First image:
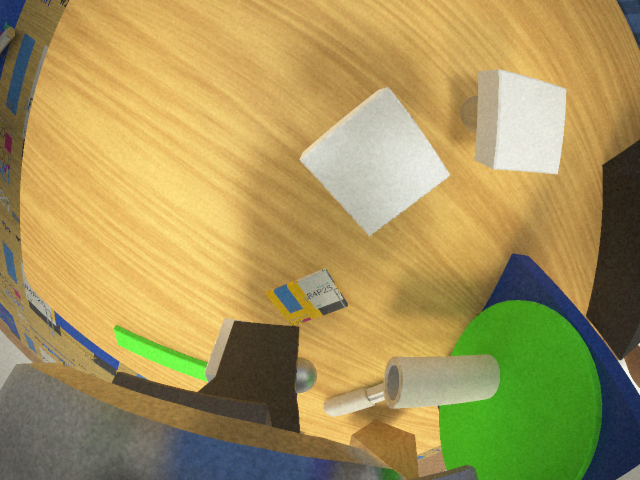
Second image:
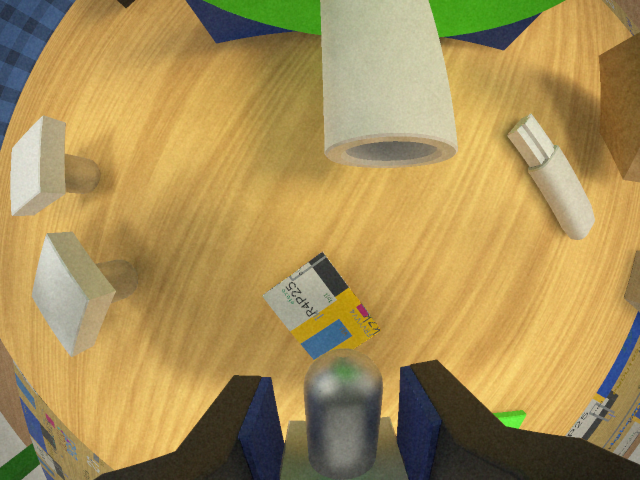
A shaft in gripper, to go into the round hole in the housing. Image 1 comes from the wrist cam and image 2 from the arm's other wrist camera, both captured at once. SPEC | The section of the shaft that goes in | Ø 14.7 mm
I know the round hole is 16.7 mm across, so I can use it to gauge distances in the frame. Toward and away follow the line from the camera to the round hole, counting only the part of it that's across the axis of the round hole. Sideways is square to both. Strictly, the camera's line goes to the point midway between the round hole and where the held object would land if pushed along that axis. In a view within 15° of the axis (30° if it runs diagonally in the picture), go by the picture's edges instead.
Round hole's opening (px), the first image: (391, 382)
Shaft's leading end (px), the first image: (316, 376)
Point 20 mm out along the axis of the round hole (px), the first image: (347, 381)
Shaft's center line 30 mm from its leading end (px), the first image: (240, 366)
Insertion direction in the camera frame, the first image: [0.99, 0.13, 0.05]
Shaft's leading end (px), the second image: (343, 353)
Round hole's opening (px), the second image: (391, 155)
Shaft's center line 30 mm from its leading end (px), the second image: (342, 462)
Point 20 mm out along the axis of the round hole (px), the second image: (394, 266)
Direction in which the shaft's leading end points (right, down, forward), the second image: [-0.03, -1.00, -0.07]
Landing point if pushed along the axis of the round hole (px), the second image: (340, 148)
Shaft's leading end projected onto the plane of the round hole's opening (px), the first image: (400, 379)
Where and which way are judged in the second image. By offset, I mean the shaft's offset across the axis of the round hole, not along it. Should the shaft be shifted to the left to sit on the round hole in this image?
No
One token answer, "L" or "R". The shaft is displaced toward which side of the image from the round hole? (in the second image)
L
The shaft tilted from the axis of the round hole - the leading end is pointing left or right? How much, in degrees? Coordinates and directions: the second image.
0°
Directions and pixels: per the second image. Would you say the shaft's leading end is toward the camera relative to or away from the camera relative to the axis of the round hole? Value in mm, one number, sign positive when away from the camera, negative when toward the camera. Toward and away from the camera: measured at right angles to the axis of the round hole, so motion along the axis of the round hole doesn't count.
-5.8
